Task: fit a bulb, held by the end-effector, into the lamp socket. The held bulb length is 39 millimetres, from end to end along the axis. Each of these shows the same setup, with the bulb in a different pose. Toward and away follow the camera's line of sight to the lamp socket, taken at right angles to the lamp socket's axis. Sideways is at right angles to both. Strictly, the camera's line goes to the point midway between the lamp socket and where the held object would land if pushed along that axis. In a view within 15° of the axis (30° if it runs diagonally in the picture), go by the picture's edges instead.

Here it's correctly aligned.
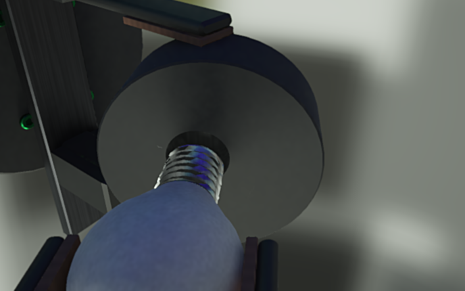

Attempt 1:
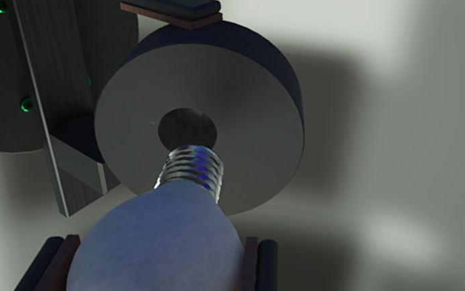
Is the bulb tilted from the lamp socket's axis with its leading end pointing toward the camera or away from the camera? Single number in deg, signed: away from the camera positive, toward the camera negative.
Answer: 0

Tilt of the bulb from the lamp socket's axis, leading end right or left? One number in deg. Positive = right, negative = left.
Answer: 0

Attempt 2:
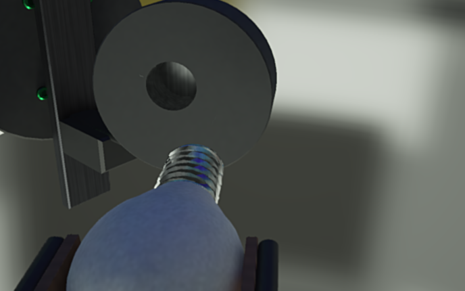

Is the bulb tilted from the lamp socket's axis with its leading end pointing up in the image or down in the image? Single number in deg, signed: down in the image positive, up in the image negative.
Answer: -10

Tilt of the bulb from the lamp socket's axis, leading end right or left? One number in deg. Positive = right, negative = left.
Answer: -3

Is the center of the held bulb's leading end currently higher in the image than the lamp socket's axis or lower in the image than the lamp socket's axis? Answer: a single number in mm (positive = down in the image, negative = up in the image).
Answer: 8.3

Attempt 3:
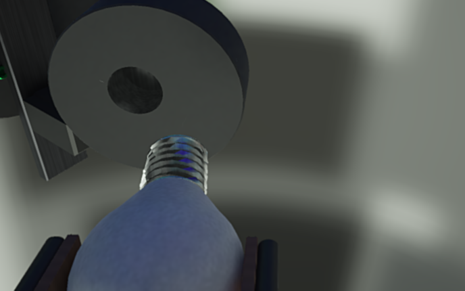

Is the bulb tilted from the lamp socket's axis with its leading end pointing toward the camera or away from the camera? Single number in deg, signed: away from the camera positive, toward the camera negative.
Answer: -1

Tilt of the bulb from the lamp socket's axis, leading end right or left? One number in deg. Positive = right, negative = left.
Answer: -8

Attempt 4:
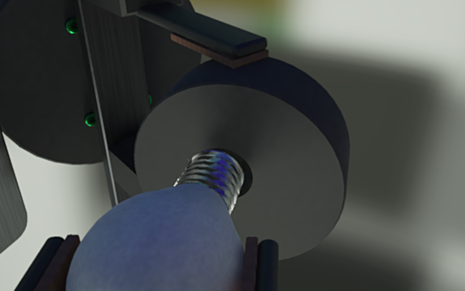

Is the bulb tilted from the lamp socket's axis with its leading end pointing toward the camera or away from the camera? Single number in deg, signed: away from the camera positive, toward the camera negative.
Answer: 2

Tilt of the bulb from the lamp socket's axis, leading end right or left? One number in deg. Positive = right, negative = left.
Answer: -1

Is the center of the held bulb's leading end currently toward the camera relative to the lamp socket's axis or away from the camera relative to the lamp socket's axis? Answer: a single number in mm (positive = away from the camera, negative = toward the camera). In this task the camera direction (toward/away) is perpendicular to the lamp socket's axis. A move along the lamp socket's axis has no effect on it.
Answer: -3.5

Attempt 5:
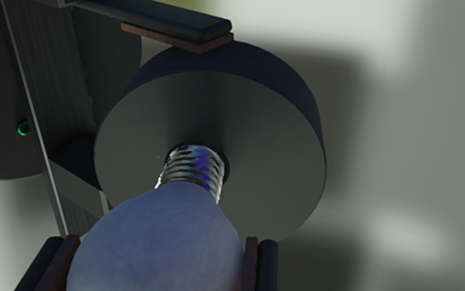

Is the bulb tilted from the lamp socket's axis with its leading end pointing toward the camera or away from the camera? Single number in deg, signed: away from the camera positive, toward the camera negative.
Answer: 0

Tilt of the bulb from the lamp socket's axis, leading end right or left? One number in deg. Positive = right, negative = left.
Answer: 0

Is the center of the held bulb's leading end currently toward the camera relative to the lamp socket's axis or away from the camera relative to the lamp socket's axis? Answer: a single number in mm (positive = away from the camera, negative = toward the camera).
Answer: -0.5

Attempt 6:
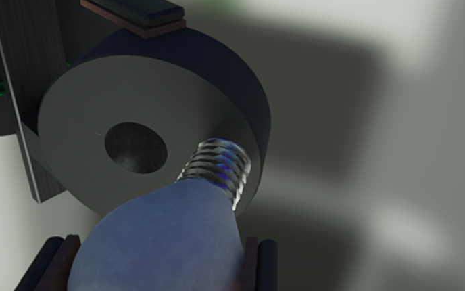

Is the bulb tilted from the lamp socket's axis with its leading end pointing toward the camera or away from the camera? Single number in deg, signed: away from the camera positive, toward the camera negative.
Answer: -7

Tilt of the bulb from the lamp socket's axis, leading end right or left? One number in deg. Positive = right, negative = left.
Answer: 6

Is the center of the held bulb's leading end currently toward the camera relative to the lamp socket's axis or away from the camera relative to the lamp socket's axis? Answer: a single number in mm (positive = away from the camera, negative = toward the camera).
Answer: -9.5
